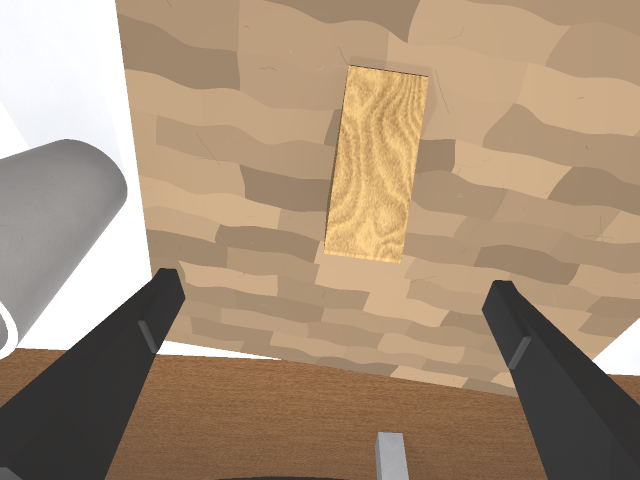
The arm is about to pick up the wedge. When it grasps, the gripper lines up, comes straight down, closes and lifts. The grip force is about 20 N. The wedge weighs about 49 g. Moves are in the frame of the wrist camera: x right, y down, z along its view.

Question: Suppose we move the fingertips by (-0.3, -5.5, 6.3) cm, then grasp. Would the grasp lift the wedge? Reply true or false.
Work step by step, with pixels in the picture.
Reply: Open fingertips: (223, 169) and (423, 174)
Their height above the table: 1.1 cm
Way in: clear.
The fingers overlap it by 2.7 cm from their tips.
Width at the pads: 3.8 cm
Once gripped, the pads press on it head-on.
Weight: about 49 g
Center of mass: (369, 180), 0.1 cm horizontally from the middle of where it's gripped
The pads can hold that.
Answer: true

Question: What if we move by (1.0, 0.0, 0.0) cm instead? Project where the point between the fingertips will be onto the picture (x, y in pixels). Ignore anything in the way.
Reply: (358, 288)

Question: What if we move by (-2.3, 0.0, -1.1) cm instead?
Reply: (260, 294)

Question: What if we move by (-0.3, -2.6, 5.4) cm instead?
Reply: (321, 224)

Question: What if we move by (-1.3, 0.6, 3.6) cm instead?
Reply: (301, 290)
